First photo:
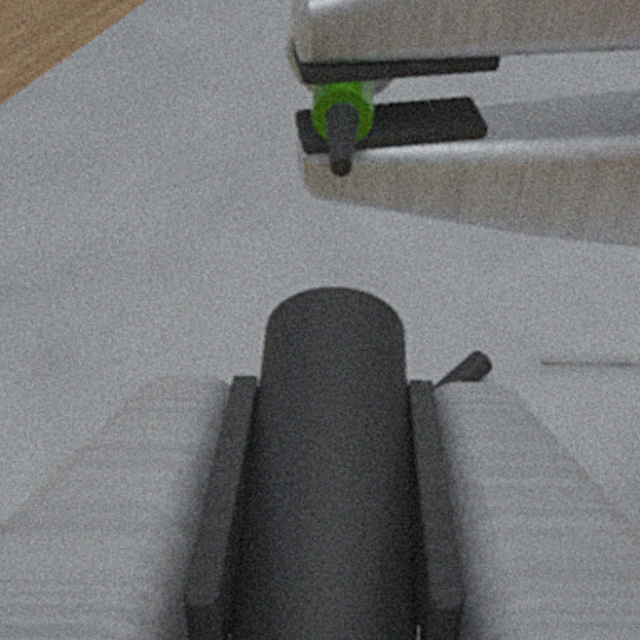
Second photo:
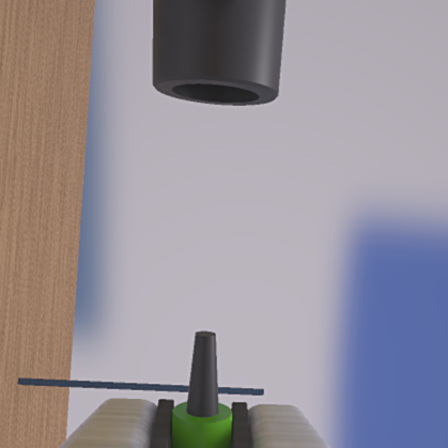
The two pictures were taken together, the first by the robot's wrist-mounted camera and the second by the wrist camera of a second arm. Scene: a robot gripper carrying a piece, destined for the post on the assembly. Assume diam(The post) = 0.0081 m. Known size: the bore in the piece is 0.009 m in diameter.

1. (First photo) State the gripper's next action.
It's lined up and straight, so push it straight on.
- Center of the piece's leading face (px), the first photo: [335, 334]
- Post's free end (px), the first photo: [340, 168]
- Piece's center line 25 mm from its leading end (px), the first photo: [326, 594]
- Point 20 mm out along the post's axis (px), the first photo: [336, 295]
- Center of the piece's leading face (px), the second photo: [215, 93]
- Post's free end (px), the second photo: [205, 333]
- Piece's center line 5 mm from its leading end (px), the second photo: [218, 36]
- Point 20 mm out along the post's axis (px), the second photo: [212, 147]
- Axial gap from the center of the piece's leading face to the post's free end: 25.0 mm
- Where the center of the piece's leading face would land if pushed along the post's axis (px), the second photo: [206, 333]
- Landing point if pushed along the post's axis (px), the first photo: [340, 167]
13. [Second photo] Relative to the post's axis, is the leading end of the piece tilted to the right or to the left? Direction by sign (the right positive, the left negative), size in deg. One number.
0
